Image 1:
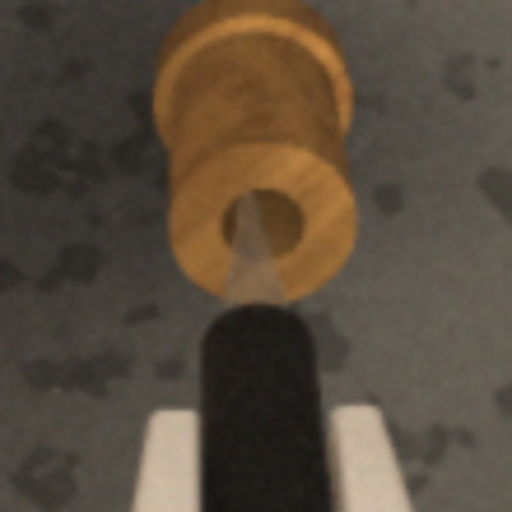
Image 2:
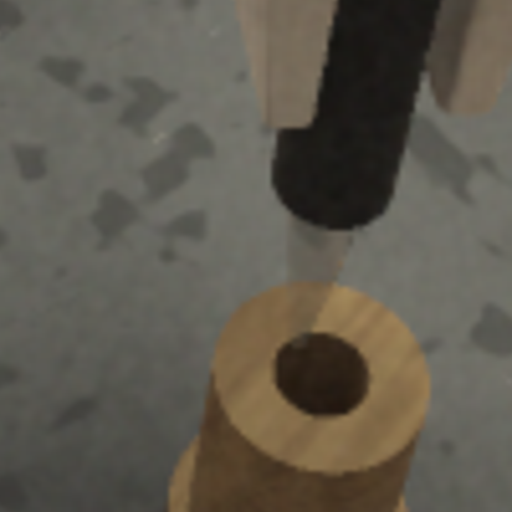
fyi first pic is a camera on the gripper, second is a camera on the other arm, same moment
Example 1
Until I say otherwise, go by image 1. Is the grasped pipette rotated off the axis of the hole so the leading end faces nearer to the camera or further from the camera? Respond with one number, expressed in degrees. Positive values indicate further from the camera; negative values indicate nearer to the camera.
0
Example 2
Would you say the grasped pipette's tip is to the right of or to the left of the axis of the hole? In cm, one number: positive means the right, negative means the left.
-0.14
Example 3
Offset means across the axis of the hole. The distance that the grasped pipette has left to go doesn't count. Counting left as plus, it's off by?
1.4 mm
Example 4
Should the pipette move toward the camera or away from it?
away
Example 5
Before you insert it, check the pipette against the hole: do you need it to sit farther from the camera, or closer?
Farther
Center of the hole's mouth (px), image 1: [263, 225]
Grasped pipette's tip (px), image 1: [248, 197]
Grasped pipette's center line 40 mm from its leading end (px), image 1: [263, 454]
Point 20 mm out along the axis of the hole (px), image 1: [272, 341]
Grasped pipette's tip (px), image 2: [297, 341]
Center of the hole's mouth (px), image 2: [321, 374]
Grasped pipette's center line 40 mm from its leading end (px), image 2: [353, 81]
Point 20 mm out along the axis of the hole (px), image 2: [350, 252]
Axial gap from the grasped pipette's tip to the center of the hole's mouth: 0.02 cm
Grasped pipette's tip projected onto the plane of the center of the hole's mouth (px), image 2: [297, 342]
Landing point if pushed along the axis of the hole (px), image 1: [248, 196]
